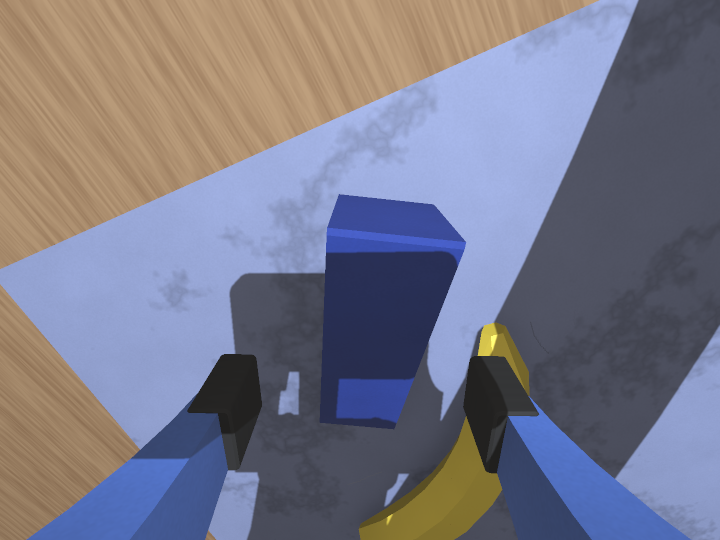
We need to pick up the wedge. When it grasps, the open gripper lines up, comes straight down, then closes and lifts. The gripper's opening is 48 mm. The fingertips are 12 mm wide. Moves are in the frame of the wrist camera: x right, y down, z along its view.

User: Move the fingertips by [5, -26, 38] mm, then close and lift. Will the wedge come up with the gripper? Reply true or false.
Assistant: true

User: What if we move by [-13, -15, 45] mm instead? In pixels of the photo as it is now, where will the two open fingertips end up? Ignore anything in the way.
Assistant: [258, 301] and [393, 302]
